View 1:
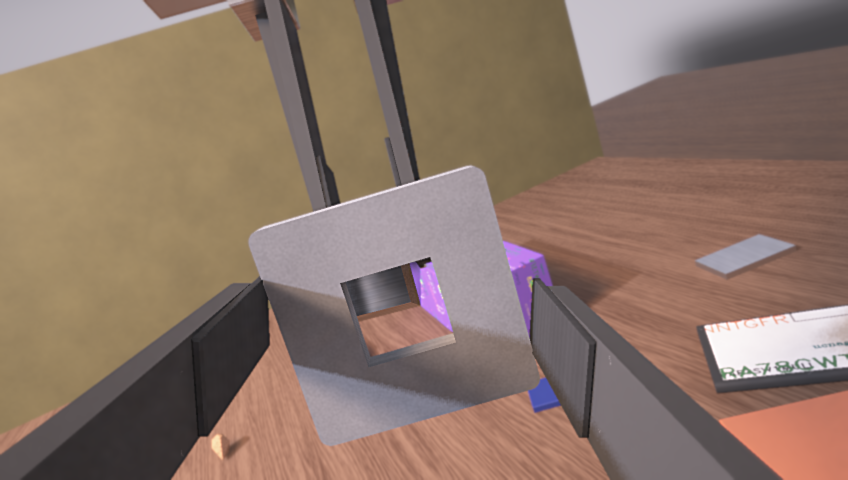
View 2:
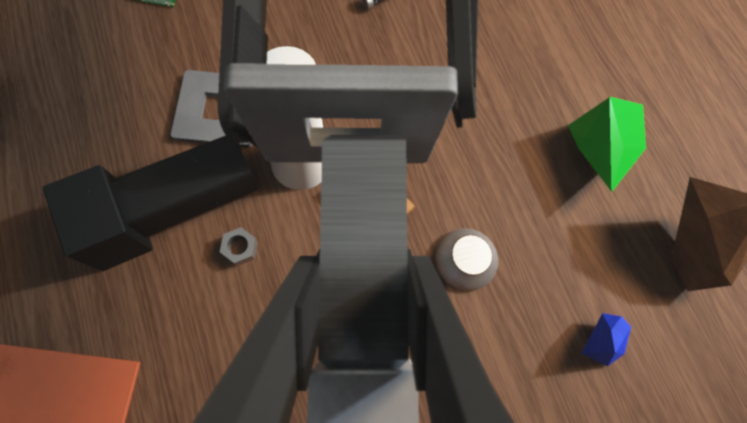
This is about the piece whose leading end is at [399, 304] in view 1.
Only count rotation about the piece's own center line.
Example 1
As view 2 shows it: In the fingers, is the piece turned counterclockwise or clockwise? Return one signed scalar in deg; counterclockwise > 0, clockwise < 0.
-17
